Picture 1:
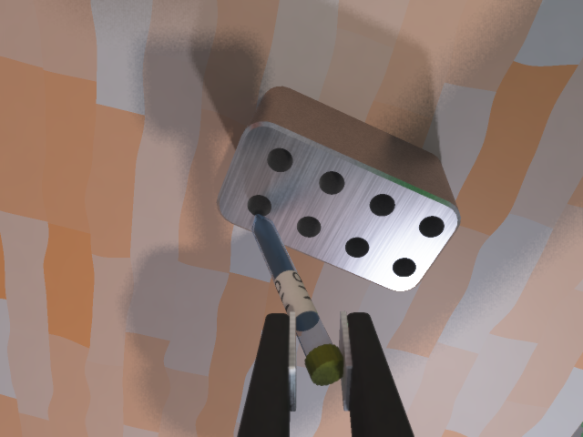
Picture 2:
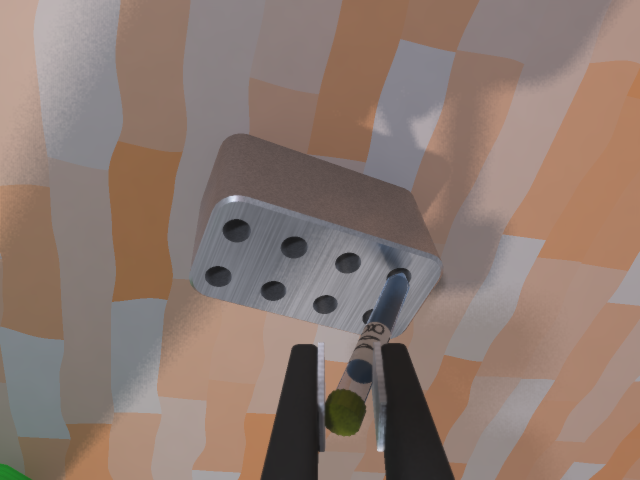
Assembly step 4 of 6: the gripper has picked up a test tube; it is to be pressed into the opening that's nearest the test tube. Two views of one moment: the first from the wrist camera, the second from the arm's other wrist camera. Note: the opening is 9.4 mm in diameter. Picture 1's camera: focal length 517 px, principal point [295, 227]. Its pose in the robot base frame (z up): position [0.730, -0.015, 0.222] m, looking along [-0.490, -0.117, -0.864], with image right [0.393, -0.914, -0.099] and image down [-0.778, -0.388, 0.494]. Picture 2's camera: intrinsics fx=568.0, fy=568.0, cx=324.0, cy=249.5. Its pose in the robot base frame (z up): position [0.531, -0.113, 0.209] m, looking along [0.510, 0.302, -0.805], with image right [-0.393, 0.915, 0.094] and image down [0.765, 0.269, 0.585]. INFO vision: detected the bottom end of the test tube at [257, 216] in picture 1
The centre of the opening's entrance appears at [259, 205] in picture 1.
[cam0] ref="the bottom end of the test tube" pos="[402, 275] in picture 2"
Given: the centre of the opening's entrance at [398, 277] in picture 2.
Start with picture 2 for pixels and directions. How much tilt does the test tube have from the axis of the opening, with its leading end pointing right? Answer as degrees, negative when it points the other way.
20
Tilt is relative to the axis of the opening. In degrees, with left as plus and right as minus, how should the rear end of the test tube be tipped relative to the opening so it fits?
-20°
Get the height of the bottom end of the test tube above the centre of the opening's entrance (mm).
2
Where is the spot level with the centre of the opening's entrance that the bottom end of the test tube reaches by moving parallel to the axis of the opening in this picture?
[400, 271]
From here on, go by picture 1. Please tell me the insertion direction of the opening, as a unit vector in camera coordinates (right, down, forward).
[0.10, -0.49, 0.86]
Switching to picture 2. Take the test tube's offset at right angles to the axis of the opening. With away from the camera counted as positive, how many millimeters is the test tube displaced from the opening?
-3 mm
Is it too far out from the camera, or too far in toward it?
Too far in toward the camera, 3 mm.
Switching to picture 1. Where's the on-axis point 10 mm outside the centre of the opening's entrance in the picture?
[255, 218]
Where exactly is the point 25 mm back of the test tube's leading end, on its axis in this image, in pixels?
[276, 257]
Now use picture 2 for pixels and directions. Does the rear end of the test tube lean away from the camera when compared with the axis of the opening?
No
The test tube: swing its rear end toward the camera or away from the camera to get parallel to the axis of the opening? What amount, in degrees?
16° away
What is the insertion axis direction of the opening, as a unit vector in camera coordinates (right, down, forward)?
[-0.09, -0.59, 0.81]
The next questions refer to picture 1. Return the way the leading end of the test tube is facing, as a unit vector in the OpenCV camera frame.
[-0.31, -0.58, 0.75]
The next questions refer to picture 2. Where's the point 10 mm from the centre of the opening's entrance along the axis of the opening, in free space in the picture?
[404, 295]
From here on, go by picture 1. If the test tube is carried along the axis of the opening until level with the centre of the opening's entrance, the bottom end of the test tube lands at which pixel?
[258, 213]
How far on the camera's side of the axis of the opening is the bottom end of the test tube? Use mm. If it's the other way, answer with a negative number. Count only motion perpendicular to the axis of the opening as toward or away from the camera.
-3
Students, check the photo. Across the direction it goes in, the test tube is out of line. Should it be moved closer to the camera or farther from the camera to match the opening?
Closer
